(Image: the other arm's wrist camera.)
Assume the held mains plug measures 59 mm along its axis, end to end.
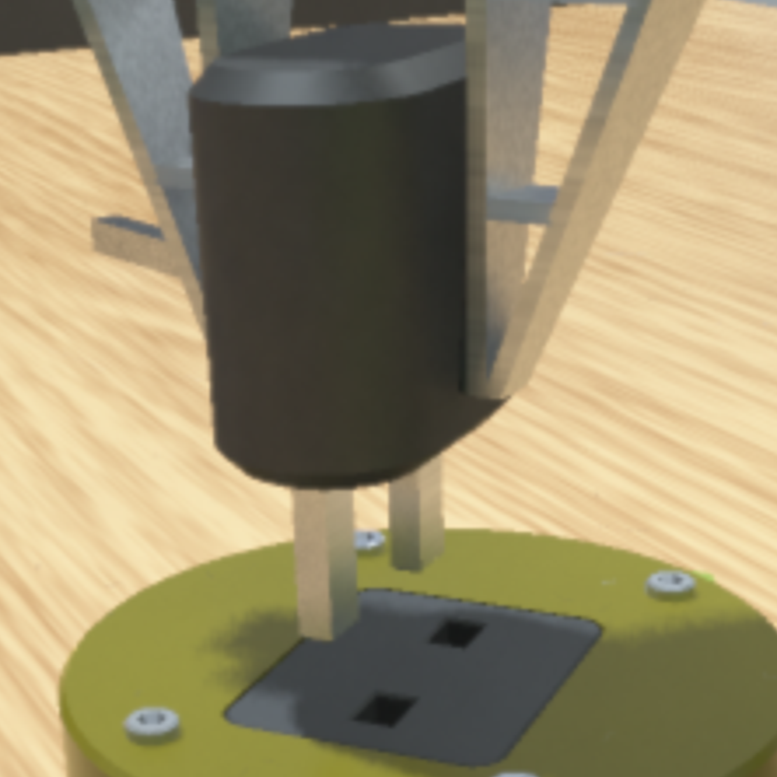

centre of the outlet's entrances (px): (420, 669)
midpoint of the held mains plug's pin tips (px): (375, 596)
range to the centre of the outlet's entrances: 22.5 cm
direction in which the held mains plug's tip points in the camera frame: [0.04, 0.88, 0.48]
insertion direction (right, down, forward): [0.02, 0.87, 0.49]
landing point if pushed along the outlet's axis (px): (376, 662)
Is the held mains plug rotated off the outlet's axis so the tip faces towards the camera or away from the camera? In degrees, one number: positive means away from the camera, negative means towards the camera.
-1
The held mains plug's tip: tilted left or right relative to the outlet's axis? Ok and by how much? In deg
1 degree right
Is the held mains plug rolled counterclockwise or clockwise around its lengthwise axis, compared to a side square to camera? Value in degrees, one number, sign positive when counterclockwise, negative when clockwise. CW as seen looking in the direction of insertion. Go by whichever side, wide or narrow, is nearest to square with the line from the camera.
-28
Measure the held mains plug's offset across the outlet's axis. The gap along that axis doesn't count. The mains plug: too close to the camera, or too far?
Too far
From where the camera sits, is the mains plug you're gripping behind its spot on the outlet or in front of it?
Behind
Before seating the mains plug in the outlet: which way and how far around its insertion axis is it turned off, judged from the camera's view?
clockwise 4°
